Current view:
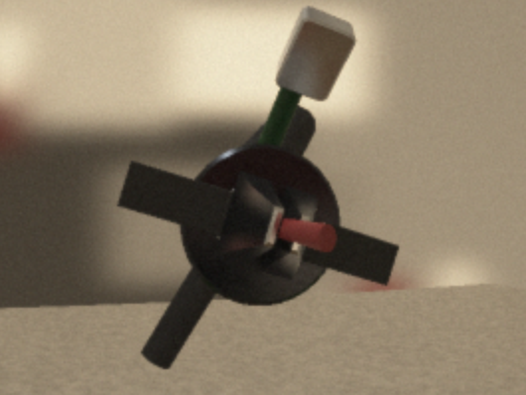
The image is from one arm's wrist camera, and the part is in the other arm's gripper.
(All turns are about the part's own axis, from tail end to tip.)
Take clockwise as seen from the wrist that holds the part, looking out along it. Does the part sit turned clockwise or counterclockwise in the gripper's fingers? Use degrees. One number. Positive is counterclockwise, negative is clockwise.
-16
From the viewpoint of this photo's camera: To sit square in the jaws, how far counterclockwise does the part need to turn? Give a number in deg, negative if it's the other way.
-16
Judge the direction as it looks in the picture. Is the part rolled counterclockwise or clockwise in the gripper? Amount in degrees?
Counterclockwise, 16 degrees
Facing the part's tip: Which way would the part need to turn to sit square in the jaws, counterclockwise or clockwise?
Clockwise
